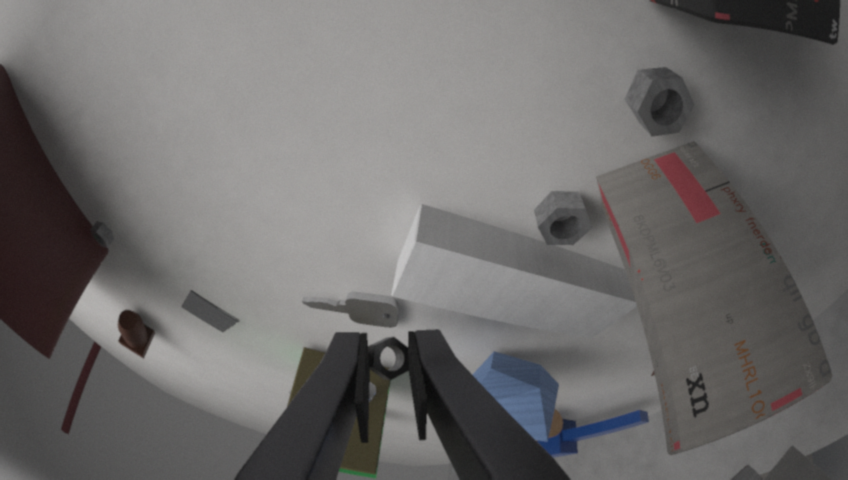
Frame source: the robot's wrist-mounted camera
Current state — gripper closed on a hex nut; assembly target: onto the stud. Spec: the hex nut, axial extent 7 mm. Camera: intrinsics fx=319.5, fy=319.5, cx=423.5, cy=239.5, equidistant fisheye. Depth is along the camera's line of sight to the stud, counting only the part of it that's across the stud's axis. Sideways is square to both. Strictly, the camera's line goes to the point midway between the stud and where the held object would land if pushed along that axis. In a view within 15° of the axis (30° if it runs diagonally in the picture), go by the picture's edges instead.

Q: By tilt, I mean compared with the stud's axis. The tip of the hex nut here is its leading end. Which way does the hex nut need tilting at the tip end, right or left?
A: Right
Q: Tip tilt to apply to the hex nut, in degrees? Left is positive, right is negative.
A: -20°
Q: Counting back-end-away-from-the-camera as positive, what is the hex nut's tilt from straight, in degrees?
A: -11 degrees
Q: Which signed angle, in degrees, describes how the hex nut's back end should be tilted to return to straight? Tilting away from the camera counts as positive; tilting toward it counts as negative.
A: +11°
